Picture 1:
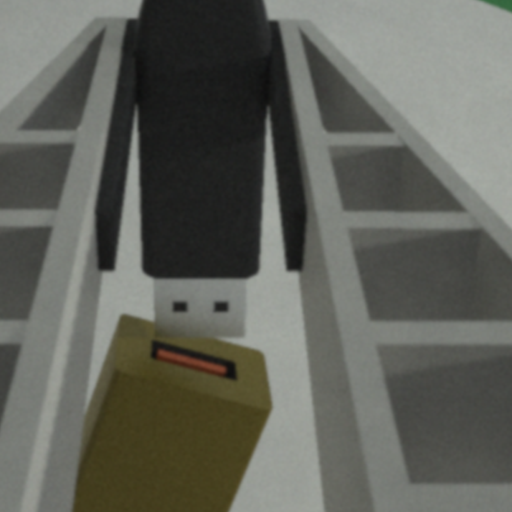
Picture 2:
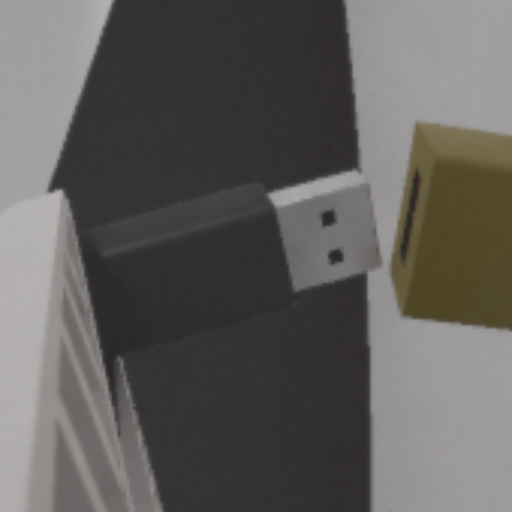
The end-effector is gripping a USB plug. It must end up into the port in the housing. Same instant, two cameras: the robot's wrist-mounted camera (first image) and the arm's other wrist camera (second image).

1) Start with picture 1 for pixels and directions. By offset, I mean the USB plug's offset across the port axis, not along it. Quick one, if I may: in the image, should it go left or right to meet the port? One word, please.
right
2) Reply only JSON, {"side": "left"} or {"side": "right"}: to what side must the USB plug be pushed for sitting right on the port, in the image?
{"side": "right"}
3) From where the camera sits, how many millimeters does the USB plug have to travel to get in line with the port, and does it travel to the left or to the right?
0.8 mm, to the right
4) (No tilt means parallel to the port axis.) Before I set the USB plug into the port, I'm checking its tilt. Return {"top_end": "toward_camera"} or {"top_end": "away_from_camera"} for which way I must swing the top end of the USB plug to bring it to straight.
{"top_end": "away_from_camera"}
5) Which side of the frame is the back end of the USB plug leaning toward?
Left
